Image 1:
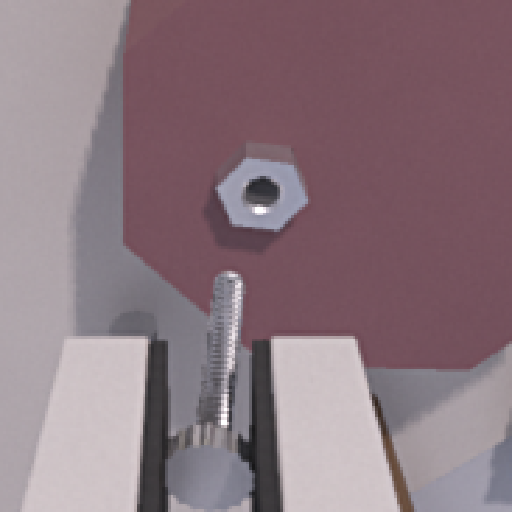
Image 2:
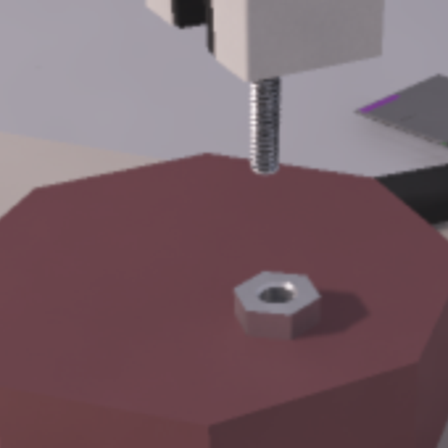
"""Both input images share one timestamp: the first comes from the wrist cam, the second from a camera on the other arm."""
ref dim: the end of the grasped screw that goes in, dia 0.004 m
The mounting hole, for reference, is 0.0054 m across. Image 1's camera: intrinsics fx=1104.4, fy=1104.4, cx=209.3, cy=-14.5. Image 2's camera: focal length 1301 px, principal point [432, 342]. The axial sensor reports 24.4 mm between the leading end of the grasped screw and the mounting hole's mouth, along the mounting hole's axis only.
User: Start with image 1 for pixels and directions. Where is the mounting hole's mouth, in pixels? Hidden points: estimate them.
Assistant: [262, 195]

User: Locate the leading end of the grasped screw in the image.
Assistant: [229, 283]

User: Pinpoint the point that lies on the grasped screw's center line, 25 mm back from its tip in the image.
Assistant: [212, 440]

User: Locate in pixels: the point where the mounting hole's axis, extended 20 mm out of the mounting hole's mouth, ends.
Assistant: [269, 284]

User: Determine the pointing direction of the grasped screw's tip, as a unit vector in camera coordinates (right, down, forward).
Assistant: [0.09, -0.42, 0.90]

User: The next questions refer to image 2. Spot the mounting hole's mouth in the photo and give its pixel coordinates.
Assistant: [276, 292]

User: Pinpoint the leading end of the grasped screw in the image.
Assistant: [265, 168]

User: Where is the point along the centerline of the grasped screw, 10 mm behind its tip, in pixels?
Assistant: [265, 104]

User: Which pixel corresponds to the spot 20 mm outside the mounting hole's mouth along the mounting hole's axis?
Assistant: [272, 175]

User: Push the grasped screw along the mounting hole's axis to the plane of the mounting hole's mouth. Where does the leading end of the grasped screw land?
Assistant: [270, 314]

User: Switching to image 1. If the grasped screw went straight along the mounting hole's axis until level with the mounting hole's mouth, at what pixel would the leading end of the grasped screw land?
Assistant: [226, 173]

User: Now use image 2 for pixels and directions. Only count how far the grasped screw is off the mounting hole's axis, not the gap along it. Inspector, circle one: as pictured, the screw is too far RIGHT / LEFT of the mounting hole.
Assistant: Left

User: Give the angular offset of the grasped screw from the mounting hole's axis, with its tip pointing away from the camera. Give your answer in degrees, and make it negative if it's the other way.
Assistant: 4

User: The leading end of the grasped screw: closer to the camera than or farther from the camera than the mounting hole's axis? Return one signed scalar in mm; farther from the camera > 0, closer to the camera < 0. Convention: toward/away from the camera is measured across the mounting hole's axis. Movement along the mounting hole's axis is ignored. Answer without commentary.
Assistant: -6.4

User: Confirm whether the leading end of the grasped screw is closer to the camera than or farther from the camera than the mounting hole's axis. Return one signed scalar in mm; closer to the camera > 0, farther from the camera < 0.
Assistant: 6.4

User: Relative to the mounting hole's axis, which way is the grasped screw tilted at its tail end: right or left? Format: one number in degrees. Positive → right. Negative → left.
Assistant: 3

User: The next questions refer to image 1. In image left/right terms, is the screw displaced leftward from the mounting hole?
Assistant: Yes

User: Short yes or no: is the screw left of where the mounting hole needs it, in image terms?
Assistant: Yes
